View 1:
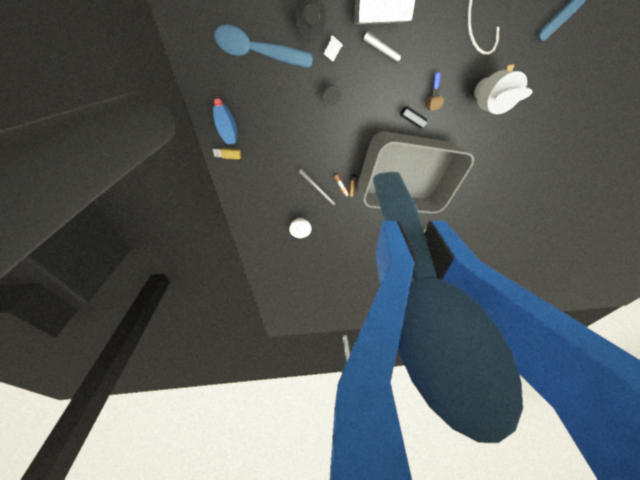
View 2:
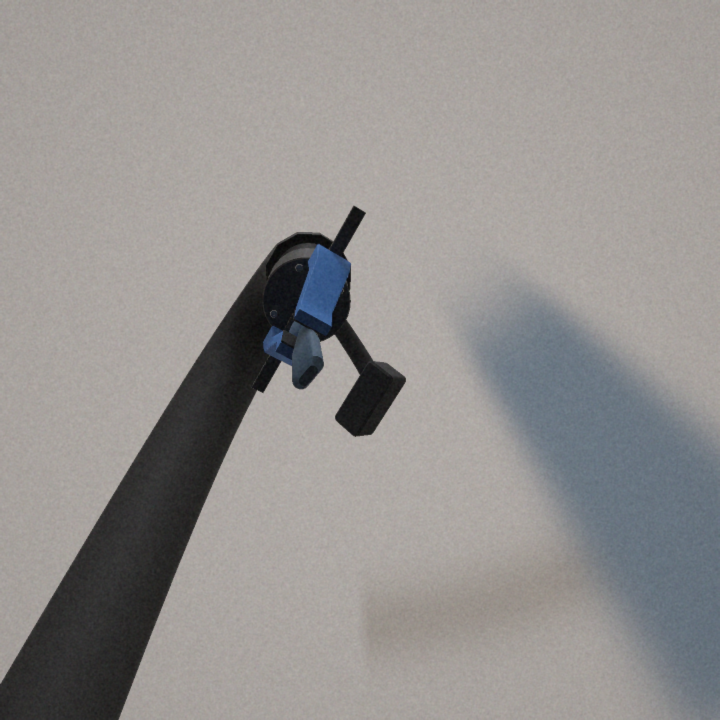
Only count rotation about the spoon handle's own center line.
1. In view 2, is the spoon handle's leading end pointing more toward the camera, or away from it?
Toward

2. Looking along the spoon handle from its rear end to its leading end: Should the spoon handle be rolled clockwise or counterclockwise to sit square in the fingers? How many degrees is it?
Clockwise, 10°
